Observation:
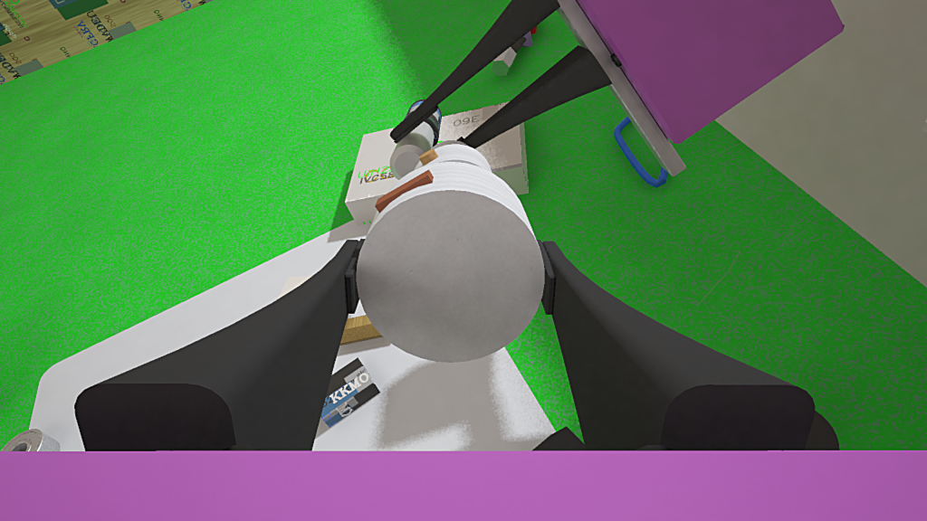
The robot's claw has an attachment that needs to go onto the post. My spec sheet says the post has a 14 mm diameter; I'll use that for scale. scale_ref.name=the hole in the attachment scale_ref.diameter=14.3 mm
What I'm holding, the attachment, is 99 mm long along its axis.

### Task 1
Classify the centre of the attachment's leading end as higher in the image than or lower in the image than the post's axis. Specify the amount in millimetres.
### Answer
Lower, 0.7 mm
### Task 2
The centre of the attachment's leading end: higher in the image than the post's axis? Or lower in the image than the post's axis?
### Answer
Lower
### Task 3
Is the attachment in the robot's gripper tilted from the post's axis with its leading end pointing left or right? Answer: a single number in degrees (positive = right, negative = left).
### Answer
0
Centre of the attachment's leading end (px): [451, 167]
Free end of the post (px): [408, 165]
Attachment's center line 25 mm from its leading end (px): [451, 185]
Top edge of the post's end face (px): [408, 151]
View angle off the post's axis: 13°
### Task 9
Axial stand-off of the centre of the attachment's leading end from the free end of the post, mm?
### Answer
Can't tell exactly from nearly end-on: probably 0 to 7 mm. A side view would settle it.
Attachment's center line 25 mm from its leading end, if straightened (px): [451, 185]
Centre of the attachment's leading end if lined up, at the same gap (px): [408, 165]
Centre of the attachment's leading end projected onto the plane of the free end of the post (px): [451, 167]
